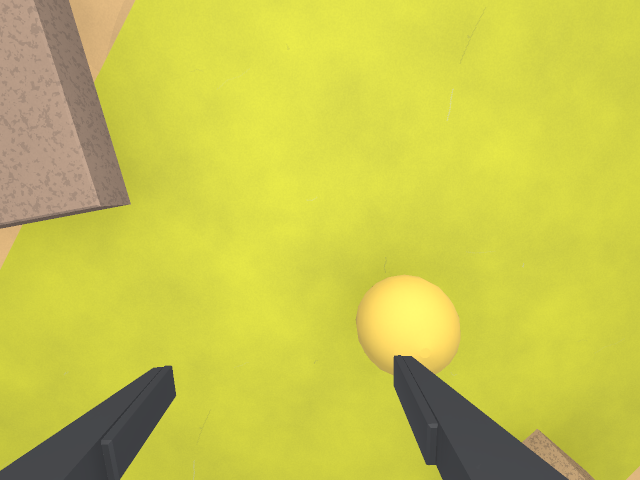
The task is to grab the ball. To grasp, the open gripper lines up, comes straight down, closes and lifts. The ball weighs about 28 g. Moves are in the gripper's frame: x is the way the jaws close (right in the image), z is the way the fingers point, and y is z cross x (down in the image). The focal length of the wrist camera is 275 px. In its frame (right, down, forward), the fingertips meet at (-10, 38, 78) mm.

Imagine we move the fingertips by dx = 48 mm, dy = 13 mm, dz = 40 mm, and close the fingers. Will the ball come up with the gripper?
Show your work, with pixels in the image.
Open fingertips: (335, 339) and (476, 333)
Their height above the table: 27 mm
Way in: clear.
The fingers overlap it by 18 mm from their tips.
Width at the pads: 42 mm
Once gripped, the pads press on it about 10° from head-on.
Weight: about 28 g
Center of mass: (405, 324), 3 mm horizontally from the middle of where it's gripped
The pads can hold that.
Answer: Yes.

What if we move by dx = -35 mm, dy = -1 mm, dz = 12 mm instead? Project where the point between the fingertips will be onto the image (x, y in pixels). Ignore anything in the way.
(181, 350)

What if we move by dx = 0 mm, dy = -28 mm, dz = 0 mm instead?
(279, 281)
